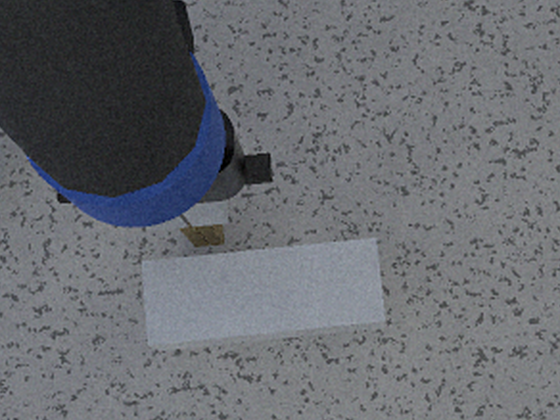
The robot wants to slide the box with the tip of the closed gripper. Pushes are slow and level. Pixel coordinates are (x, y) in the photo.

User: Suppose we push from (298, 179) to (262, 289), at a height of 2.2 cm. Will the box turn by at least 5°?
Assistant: No.
